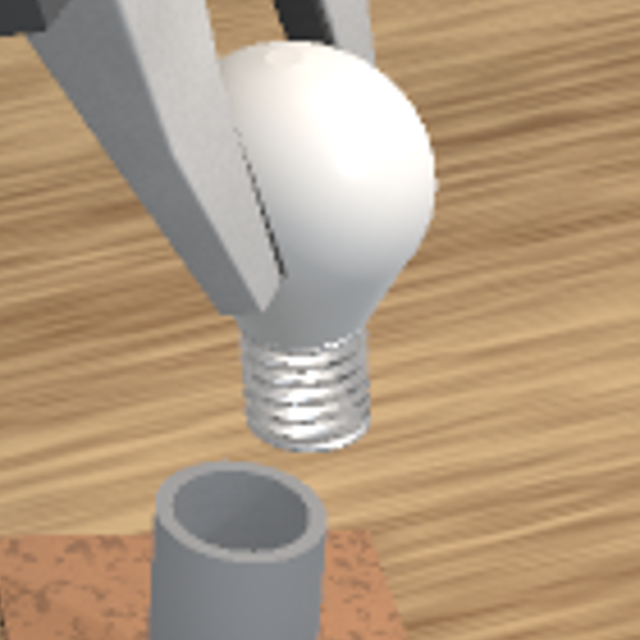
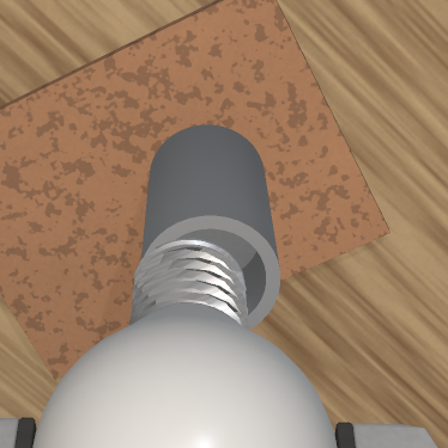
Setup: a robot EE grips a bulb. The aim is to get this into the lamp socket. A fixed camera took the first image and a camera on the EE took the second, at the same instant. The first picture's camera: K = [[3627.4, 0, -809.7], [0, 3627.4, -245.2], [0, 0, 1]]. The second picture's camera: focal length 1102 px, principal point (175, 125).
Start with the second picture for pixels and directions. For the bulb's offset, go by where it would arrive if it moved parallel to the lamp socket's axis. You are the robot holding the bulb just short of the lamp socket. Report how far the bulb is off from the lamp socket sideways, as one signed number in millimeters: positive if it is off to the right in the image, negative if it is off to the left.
-2.6 mm

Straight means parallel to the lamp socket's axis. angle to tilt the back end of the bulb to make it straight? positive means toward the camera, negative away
+7°

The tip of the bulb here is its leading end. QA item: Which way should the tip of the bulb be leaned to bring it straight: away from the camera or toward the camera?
The tip should be leaned 7° away from the camera.

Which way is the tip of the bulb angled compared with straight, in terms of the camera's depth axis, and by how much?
Toward the camera, 7°

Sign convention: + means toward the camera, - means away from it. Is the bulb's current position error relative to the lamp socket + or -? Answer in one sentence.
The error is +.

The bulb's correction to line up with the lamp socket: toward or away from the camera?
Away
